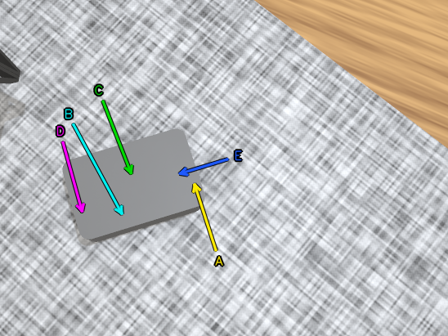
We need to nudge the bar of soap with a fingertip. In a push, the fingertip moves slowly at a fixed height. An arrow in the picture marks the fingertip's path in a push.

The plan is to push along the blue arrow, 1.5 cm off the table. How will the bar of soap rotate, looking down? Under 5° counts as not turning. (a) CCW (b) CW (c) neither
c

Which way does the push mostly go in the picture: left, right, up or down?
left

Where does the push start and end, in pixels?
From (227, 159) to (180, 173)
